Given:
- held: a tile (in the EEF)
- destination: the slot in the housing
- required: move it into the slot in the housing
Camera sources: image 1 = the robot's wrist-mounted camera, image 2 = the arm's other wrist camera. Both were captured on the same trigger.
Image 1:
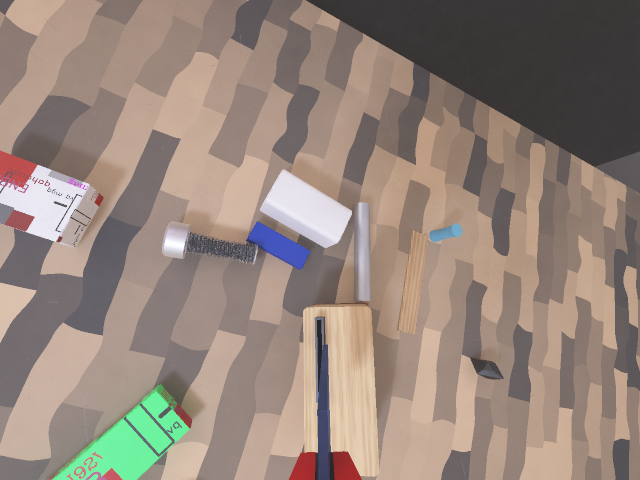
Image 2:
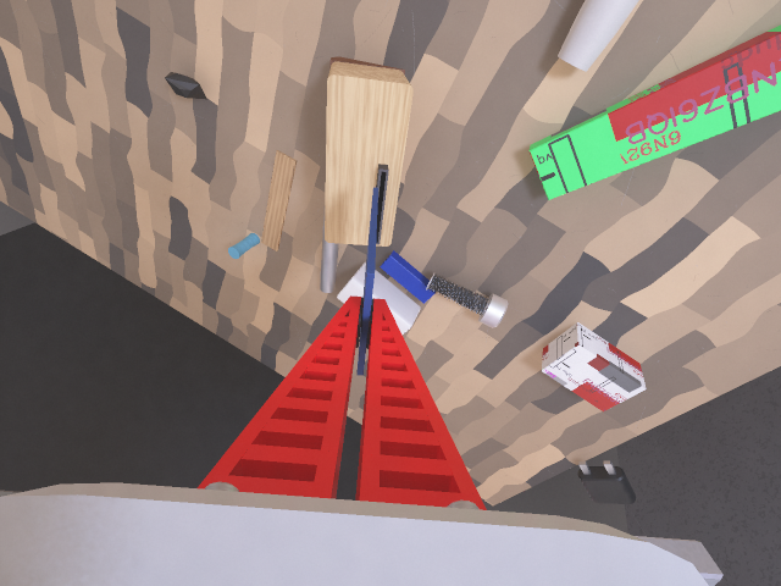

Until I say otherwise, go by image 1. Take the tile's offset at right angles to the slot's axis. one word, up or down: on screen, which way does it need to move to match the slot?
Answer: up
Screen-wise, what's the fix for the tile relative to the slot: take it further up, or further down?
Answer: Take it further up on the screen.
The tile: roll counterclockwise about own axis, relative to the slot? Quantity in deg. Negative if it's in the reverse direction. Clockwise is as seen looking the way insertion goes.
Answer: 0
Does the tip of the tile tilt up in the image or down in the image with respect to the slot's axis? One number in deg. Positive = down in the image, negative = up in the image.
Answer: -2
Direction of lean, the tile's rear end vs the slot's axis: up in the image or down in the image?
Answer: Down
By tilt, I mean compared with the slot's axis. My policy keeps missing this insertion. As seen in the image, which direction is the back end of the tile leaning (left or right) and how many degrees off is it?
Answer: Right, 4 degrees
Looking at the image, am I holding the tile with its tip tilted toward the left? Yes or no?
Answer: Yes
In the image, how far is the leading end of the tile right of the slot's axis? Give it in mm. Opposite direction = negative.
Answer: 8
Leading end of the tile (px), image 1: x=326, y=396
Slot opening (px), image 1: x=319, y=359
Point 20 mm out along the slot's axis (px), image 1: x=316, y=367
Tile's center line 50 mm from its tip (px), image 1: x=325, y=456
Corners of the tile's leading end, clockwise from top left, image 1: x=322, y=344, x=327, y=344, x=330, y=449, x=325, y=449
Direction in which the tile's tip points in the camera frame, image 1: [0.03, 0.13, 0.99]
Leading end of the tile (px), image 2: x=371, y=232
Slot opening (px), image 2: x=379, y=209
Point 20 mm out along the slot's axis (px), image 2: x=381, y=225
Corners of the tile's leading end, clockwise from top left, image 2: x=373, y=187, x=378, y=187, x=369, y=271, x=365, y=270
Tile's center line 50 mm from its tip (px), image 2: x=367, y=288
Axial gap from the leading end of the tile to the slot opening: 43 mm
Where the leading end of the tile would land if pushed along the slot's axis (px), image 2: x=368, y=196
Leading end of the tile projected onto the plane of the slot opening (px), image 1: x=332, y=372
